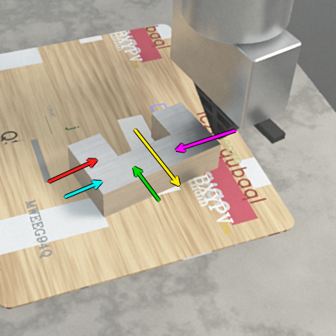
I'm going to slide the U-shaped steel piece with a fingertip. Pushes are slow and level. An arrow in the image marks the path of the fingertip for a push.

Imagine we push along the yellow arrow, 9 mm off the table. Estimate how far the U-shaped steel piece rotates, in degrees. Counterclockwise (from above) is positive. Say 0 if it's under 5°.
-38
